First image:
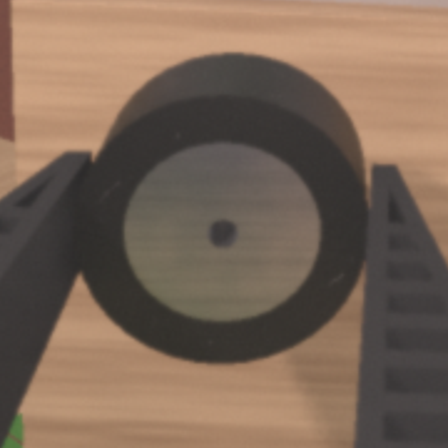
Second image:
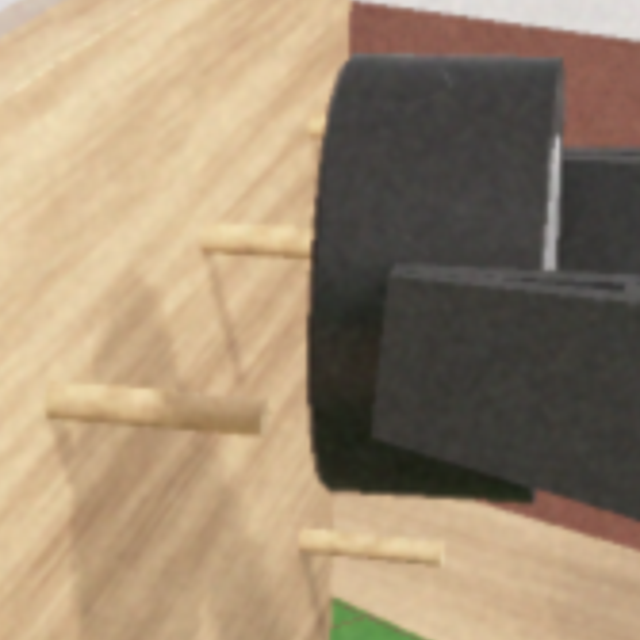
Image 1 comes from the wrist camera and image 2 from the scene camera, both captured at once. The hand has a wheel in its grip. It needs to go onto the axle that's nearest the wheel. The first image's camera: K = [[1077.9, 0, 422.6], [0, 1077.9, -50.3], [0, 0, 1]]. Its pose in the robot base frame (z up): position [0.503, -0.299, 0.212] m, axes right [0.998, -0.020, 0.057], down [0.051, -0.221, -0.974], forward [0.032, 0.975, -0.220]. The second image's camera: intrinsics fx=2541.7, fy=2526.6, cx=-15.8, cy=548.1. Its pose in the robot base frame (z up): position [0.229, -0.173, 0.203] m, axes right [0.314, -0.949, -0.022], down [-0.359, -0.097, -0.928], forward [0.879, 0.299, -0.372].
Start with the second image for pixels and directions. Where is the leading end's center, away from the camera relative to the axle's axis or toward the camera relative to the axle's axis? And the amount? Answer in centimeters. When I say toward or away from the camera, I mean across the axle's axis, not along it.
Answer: Toward, 0.10 cm

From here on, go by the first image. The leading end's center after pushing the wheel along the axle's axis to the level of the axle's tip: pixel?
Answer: (240, 160)

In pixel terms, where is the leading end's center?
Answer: (234, 175)

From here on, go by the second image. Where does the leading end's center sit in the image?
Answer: (336, 274)

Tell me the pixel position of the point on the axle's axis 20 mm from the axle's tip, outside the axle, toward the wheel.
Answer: (458, 433)

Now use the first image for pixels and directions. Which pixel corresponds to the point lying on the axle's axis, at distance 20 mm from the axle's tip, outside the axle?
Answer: (197, 295)

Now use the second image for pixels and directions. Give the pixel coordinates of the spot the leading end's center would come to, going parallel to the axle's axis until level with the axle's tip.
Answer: (275, 270)

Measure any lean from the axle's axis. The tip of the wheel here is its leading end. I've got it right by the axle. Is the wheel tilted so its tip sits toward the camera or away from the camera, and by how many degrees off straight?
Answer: Tip toward the camera, 3°

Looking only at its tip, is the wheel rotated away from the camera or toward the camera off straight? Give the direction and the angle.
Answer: Toward the camera, 3°

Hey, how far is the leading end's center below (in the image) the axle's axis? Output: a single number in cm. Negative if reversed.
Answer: -1.53

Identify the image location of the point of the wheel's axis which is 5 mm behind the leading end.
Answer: (385, 276)

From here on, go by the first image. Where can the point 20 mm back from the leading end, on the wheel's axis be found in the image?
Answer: (223, 229)

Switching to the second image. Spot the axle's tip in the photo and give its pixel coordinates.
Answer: (265, 417)

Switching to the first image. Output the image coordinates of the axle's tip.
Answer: (218, 236)

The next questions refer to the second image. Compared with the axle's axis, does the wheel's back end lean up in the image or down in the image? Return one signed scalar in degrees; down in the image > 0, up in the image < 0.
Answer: -2
